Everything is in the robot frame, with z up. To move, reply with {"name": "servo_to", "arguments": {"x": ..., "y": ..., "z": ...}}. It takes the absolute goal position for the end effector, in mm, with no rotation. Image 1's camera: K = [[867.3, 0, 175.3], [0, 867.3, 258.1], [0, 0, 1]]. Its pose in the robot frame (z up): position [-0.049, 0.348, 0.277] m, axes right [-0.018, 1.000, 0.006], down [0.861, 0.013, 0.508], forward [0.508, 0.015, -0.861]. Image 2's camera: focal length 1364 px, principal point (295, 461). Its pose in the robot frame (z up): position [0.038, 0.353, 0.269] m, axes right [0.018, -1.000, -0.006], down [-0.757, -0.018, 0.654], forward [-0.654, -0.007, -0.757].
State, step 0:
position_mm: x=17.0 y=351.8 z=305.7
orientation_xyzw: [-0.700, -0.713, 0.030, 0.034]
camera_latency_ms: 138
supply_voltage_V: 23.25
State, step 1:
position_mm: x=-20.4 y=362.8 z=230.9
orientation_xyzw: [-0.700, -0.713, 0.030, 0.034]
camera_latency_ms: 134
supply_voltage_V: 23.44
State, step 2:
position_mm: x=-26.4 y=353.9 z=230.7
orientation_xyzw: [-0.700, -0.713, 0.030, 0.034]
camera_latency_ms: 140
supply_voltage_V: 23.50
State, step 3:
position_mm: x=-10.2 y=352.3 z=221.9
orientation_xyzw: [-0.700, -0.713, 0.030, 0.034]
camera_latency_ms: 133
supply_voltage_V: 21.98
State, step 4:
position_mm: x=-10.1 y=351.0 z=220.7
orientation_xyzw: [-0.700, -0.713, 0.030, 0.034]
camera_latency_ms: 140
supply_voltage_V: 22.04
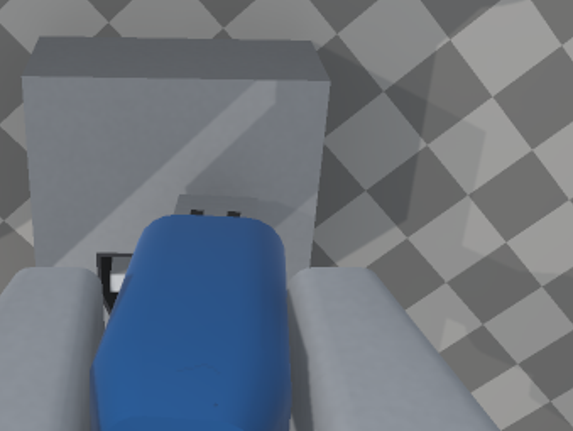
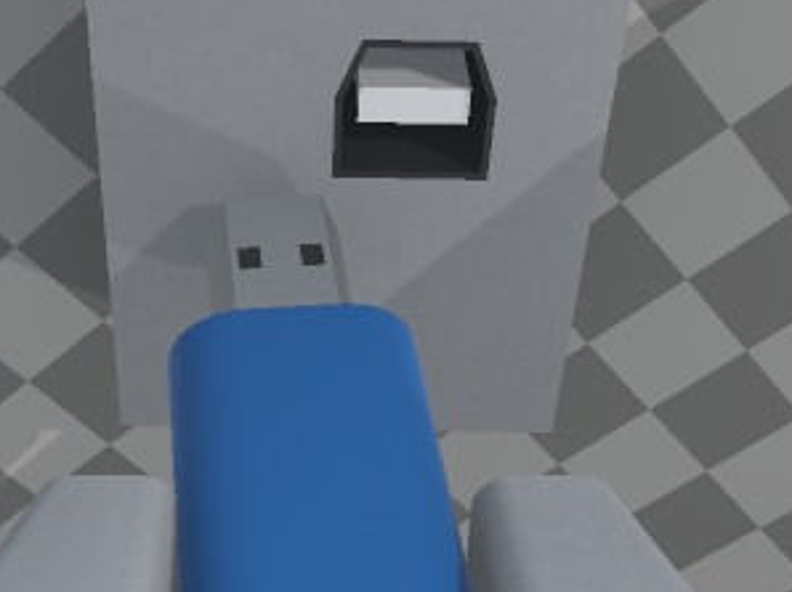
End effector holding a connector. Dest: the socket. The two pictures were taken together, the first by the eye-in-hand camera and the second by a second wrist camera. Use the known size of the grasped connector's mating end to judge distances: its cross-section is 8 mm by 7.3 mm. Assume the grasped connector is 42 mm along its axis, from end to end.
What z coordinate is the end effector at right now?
220.7 mm
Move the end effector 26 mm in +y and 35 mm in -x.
{"name": "servo_to", "arguments": {"x": -45.1, "y": 377.0, "z": 220.7}}
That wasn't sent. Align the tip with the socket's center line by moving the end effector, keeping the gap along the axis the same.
{"name": "servo_to", "arguments": {"x": -2.0, "y": 342.9, "z": 220.7}}
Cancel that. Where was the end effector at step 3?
x=-10.2 y=352.3 z=221.9
